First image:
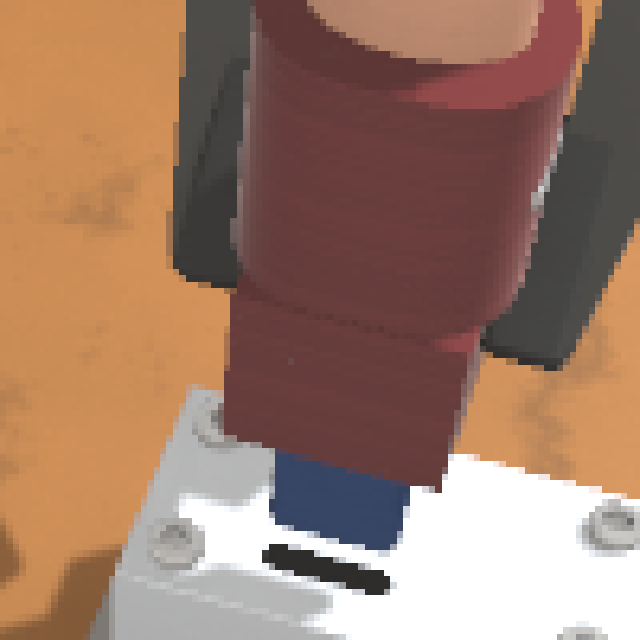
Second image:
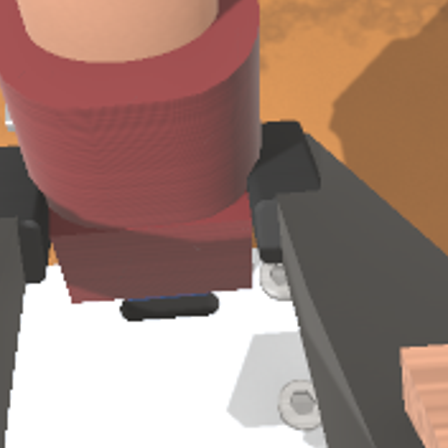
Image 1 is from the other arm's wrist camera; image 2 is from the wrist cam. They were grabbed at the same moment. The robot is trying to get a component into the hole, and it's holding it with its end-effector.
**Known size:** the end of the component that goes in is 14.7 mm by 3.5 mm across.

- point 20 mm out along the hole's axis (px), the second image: (160, 249)
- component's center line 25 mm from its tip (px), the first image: (359, 370)
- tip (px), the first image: (333, 528)
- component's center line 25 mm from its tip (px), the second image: (153, 208)
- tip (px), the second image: (166, 286)
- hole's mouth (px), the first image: (327, 569)
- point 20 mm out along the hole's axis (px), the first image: (345, 452)
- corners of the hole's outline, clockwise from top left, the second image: (119, 298), (217, 290), (220, 314), (121, 322)
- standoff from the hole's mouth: 0.74 cm
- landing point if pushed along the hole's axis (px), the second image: (169, 306)
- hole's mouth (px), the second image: (169, 306)
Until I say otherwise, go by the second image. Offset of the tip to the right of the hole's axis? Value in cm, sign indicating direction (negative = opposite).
0.00
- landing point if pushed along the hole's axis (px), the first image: (327, 569)
